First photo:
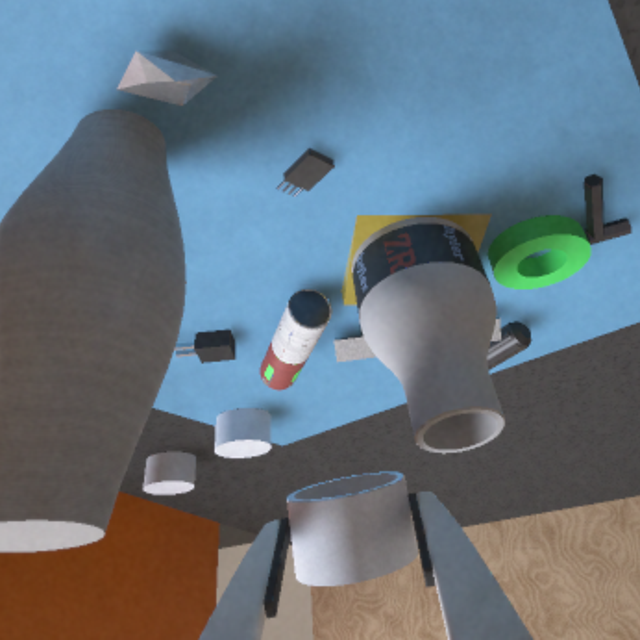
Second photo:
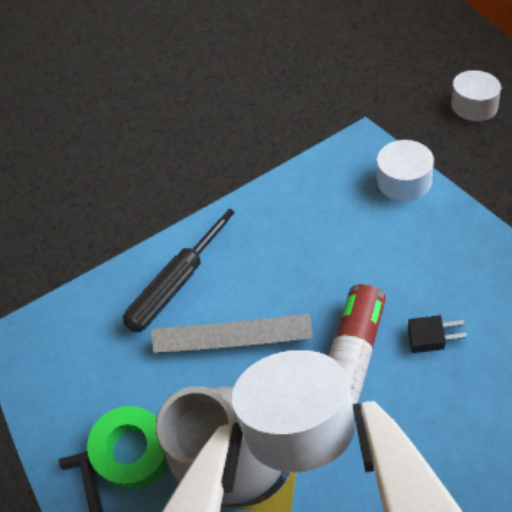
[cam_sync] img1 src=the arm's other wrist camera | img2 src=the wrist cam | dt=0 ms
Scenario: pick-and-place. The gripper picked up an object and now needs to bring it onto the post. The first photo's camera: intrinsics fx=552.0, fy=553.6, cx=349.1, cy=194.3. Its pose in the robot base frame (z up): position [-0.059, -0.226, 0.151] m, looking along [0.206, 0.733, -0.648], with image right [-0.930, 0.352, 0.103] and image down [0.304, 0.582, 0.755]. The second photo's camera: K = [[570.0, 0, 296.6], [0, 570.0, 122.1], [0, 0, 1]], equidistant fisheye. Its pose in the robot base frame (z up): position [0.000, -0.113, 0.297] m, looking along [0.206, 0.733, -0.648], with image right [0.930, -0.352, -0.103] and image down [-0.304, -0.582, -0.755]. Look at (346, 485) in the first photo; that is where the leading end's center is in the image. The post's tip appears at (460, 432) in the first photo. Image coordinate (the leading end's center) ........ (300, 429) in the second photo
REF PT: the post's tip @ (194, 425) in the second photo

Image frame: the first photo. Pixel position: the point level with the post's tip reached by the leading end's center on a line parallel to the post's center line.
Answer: (341, 441)

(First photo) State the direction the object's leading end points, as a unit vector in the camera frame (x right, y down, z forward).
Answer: [-0.17, -0.93, 0.33]

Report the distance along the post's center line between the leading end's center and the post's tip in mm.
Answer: 14 mm

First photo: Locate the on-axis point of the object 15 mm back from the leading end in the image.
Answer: (354, 540)

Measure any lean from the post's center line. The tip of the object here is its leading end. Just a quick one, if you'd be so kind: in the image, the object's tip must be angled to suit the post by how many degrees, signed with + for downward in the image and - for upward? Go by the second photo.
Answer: -29.2°

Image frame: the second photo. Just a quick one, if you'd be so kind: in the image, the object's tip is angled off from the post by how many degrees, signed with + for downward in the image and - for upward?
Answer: +29.2°

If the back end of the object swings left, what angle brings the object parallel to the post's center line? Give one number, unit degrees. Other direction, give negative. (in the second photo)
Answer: -3.7

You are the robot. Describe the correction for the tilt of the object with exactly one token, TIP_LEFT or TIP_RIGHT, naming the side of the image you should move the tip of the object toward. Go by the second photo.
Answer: TIP_LEFT

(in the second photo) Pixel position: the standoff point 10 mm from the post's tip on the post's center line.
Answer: (187, 420)

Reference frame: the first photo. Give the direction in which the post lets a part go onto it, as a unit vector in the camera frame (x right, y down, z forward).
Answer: [-0.12, -0.65, 0.75]

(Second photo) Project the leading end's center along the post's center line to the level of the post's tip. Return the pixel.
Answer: (304, 435)

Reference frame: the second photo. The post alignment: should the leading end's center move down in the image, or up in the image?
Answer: Up

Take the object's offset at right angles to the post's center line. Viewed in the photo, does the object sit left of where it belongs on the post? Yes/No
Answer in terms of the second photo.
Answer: No

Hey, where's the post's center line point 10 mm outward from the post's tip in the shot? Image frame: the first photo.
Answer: (468, 461)

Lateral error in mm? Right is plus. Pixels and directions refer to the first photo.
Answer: -40 mm

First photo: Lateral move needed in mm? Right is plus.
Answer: 40 mm
